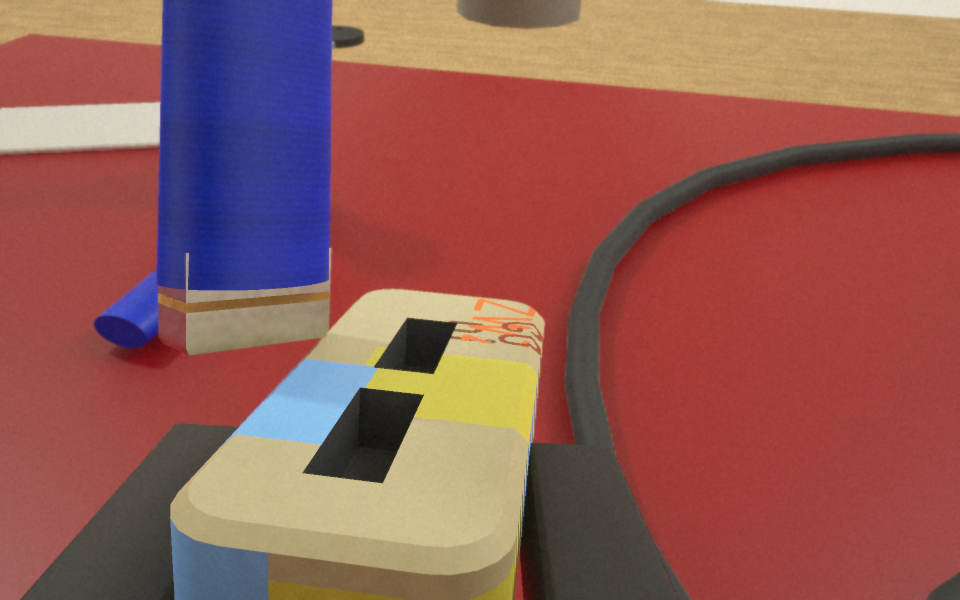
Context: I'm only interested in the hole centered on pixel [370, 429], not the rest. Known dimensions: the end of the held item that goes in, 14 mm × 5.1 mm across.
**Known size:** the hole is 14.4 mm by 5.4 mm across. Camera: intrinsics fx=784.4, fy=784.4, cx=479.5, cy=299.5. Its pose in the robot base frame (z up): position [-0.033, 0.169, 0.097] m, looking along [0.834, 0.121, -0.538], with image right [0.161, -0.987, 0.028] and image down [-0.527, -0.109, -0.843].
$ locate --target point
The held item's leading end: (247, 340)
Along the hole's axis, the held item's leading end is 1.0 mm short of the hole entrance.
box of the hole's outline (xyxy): [302, 387, 424, 483]
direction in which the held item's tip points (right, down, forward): [-0.07, 0.98, 0.17]
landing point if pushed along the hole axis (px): (247, 350)
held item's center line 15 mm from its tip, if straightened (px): (244, 174)
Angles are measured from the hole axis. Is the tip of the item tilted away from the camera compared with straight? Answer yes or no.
no
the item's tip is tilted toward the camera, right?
yes
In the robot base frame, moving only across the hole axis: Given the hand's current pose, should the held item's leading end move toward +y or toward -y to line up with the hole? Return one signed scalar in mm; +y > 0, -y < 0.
-14.9
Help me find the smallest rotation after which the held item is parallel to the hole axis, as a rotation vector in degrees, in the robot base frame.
[1, -7, 0]
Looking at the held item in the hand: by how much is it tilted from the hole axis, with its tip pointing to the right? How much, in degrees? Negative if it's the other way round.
-1
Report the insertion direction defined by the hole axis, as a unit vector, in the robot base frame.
[-0.27, 0.00, -0.96]
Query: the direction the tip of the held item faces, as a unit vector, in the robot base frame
[-0.39, -0.02, -0.92]
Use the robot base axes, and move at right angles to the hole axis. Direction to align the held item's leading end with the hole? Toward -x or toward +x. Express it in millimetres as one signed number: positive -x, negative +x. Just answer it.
11.5
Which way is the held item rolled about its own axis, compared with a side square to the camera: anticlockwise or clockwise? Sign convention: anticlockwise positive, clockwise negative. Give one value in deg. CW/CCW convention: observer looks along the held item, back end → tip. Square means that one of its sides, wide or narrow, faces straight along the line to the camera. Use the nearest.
30
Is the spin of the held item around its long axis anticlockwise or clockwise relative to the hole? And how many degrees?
38 degrees clockwise
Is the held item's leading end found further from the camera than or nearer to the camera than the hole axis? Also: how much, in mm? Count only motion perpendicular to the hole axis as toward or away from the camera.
16.4 mm further
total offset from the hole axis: 19.1 mm
